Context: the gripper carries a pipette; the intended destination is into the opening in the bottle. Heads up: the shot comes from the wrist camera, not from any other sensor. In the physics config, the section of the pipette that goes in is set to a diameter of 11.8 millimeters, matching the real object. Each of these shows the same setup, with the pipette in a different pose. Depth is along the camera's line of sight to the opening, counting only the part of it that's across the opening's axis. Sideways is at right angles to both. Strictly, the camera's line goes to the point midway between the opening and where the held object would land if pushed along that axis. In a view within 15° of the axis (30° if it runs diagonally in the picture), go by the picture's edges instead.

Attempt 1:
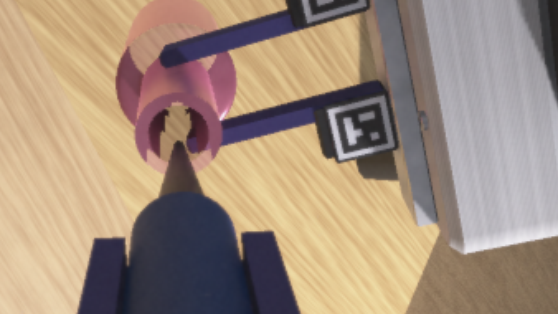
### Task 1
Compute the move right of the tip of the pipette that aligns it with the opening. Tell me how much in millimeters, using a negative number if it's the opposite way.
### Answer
0.0
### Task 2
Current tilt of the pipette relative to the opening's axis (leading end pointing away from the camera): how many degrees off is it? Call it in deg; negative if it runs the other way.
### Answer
0
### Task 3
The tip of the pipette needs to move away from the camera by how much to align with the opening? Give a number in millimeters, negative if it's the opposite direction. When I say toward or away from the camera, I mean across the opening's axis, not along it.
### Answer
0.0
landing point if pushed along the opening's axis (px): [178, 135]

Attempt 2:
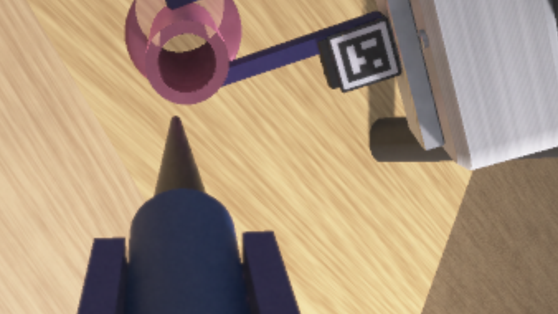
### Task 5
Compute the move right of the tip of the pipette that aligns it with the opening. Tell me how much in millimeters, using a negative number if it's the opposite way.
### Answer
2.8
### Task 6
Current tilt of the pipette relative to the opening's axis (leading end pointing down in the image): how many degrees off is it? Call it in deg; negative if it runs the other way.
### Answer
-7
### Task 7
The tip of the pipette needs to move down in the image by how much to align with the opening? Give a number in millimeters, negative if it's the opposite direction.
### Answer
-9.1
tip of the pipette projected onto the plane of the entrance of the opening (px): [175, 99]

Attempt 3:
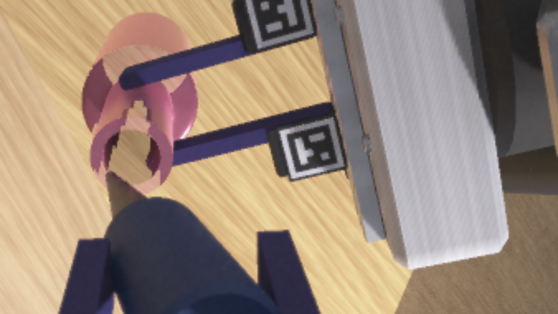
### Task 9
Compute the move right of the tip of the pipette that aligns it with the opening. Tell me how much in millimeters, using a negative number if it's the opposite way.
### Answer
4.2
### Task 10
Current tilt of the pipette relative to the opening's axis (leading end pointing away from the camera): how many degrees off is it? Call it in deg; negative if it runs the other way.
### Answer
9
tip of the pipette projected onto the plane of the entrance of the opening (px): [114, 155]

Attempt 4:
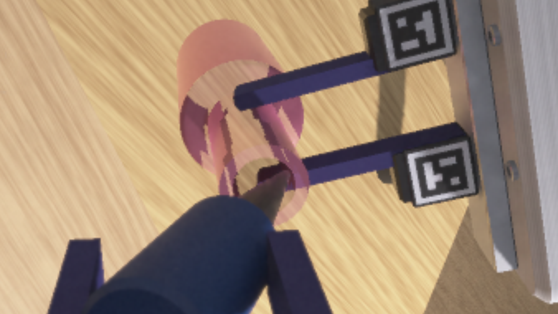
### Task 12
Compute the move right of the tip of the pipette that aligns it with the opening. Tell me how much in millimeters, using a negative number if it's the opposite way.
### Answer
-5.5
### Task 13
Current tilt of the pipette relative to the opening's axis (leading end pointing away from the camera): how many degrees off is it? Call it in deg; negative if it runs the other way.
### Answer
14
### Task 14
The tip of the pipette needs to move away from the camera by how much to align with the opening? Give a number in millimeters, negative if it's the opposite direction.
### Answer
2.7
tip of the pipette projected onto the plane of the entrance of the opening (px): [282, 169]

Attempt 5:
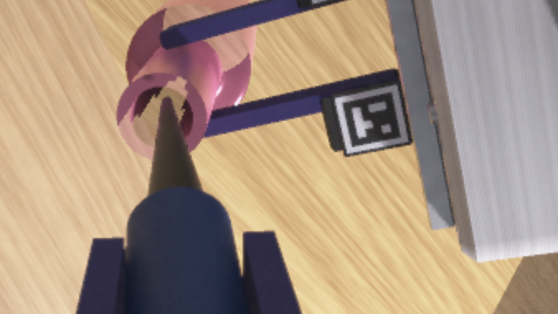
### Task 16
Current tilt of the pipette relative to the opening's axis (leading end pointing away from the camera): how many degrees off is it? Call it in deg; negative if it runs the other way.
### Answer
-4
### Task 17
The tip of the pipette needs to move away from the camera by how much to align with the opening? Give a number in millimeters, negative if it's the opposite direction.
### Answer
4.9
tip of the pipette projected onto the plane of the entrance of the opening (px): [168, 98]

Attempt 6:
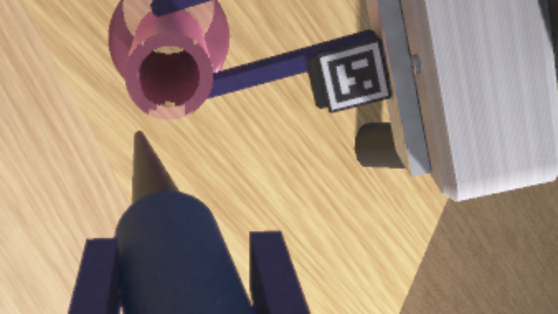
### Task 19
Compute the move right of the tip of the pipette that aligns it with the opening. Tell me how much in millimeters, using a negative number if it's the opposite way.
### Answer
6.7
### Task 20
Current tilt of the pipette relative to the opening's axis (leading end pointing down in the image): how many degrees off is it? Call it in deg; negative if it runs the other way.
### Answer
-2
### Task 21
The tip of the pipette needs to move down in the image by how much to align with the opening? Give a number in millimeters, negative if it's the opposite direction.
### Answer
-10.9
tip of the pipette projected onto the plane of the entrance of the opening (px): [141, 120]

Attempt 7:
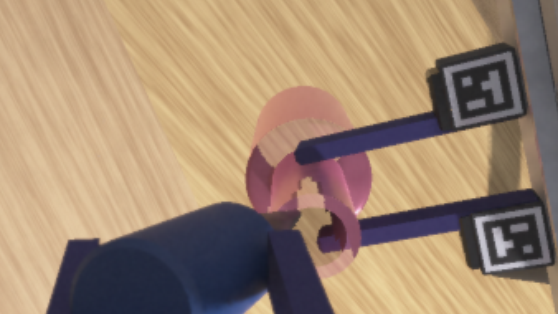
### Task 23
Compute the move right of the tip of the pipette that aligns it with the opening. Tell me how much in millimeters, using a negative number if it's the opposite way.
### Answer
3.6
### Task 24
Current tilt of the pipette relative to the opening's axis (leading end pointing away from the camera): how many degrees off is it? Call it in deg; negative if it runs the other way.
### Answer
11
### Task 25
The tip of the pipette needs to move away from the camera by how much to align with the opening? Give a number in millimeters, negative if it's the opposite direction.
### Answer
6.9
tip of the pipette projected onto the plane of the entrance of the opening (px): [295, 210]
